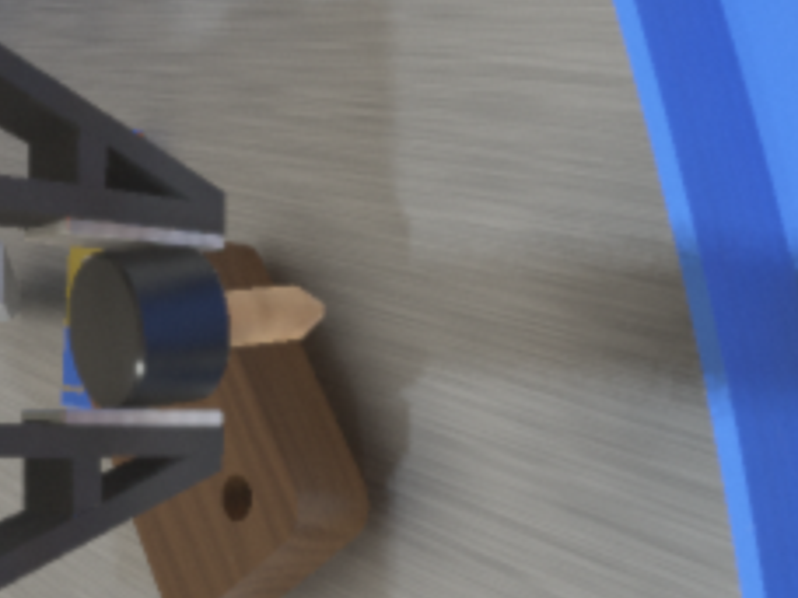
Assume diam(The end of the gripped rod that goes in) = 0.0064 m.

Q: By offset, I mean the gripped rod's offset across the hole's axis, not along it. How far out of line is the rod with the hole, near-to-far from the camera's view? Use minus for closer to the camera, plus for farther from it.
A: -34.9 mm
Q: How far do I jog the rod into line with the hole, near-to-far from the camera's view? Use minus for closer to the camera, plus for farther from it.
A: +34.9 mm
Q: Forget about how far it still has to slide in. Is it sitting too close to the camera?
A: Yes
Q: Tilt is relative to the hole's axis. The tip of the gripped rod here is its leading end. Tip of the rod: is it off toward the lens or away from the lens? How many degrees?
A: Toward the lens, 7°
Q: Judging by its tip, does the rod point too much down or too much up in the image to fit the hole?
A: up
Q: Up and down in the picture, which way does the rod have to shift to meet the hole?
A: Down
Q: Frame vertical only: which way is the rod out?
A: Toward the top
